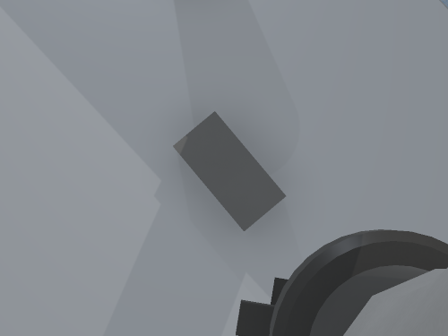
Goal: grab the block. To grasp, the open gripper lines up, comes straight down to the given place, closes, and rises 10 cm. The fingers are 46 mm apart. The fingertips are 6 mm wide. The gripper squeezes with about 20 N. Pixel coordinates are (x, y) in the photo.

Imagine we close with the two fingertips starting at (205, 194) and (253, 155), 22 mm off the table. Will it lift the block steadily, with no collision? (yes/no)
yes
